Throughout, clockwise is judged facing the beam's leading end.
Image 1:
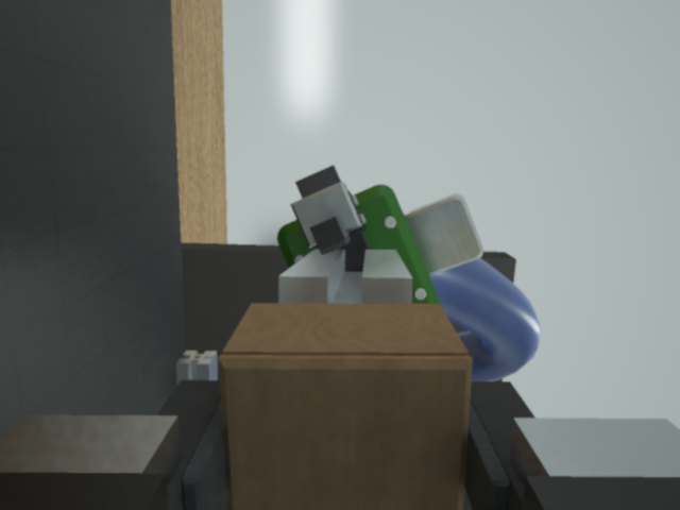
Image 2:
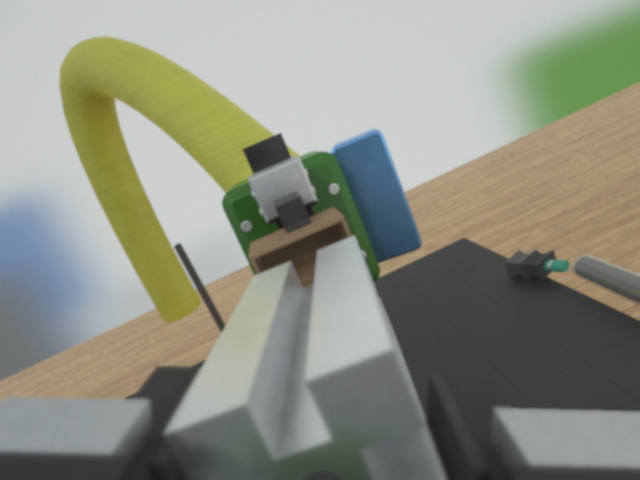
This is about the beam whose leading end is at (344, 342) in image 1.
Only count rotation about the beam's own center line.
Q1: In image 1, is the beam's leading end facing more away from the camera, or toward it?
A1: toward
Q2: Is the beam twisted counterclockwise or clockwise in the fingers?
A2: clockwise
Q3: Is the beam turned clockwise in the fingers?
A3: yes
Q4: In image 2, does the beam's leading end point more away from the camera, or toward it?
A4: away
